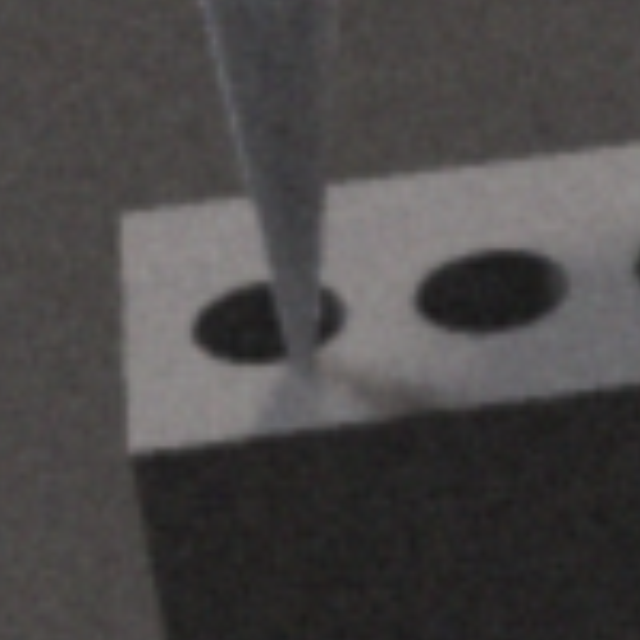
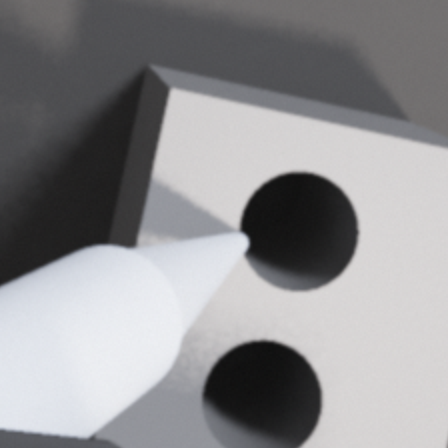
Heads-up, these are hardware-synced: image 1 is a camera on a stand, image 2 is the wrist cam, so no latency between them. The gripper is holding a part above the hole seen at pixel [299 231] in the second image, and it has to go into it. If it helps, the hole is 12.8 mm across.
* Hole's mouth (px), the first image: (269, 321)
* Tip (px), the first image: (302, 353)
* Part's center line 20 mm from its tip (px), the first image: (287, 187)
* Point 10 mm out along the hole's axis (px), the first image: (251, 216)
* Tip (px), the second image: (237, 242)
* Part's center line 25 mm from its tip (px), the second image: (176, 280)
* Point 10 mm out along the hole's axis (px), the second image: (312, 245)
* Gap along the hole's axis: 0.5 mm
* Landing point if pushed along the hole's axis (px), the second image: (237, 242)
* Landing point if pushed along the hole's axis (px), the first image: (303, 358)
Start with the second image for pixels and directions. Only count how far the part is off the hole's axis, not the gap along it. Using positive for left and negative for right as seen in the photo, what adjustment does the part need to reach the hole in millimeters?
-6.6 mm
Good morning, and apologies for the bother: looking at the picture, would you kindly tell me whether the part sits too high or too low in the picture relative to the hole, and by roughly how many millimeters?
Too low, by 1.1 mm
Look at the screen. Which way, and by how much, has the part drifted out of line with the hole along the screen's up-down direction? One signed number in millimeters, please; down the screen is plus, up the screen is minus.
+1.1 mm
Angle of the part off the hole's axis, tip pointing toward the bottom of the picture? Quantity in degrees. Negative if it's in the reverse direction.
0
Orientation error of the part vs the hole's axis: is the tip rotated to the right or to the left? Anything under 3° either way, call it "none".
Right
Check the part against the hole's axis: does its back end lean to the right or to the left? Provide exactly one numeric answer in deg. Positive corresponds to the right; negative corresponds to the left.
-19
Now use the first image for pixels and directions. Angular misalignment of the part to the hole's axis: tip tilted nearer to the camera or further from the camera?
Further
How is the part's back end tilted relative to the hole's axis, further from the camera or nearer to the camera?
Nearer
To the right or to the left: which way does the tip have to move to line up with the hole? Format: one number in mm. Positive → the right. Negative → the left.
-2.2
